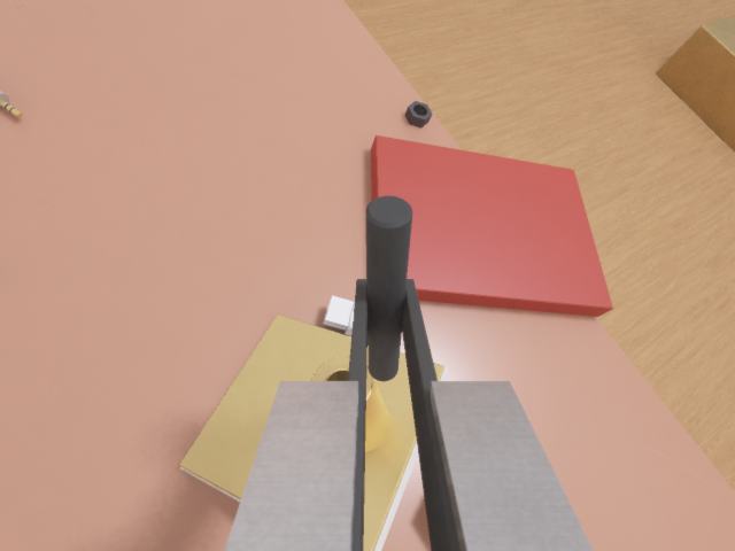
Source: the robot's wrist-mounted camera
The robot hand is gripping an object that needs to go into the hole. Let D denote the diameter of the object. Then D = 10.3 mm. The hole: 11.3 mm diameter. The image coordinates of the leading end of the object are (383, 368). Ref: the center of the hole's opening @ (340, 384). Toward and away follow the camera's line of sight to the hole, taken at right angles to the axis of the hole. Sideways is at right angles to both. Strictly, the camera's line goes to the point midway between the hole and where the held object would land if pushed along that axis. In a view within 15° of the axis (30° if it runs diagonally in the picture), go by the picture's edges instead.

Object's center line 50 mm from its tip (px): (386, 275)
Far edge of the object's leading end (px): (378, 358)
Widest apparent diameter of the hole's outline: 33 px
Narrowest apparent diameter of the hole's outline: 28 px
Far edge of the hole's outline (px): (334, 371)
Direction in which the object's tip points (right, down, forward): [0.01, 0.63, 0.77]
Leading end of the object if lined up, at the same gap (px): (337, 379)
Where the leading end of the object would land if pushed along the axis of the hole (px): (385, 373)
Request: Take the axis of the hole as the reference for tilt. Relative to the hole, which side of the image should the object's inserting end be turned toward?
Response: Right
